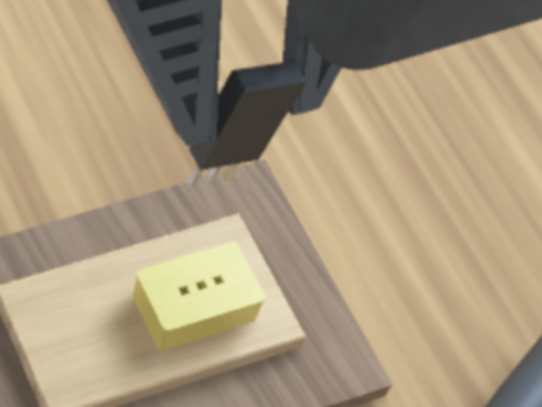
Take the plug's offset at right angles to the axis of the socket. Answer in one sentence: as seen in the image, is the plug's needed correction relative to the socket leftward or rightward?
Its needed correction is rightward.
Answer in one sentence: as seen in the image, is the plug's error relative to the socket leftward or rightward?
Its error is leftward.
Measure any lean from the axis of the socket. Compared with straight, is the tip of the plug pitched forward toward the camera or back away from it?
The tip is pitched forward toward the camera.
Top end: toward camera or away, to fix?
toward
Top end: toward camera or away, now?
away
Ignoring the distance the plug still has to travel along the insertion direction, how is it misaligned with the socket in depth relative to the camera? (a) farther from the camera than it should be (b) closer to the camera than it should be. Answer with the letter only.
a
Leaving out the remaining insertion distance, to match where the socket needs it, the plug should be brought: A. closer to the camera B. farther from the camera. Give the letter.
A
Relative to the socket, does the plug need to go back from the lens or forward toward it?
Forward toward the lens, 2.6 mm.
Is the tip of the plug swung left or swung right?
It's swung left.
